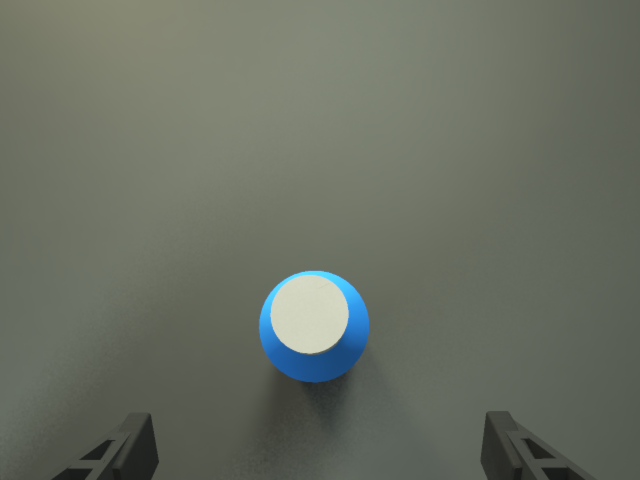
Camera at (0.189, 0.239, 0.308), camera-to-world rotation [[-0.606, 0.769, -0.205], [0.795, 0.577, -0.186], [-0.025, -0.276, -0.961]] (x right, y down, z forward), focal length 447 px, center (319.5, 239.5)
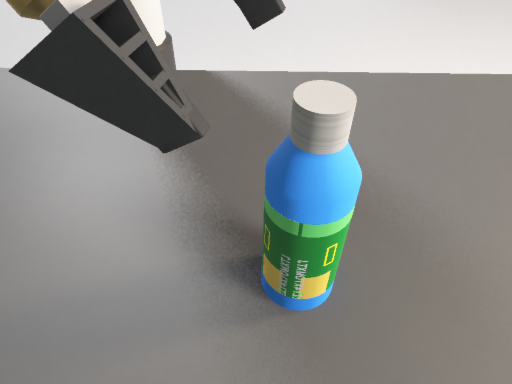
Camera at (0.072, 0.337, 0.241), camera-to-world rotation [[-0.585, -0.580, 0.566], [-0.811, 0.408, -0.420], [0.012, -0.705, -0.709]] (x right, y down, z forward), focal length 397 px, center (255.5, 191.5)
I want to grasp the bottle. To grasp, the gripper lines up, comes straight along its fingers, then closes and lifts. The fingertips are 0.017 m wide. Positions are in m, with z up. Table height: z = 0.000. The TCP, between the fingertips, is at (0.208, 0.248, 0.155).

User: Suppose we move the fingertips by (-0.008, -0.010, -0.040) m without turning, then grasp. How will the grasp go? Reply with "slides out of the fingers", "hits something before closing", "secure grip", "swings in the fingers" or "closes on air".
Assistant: closes on air
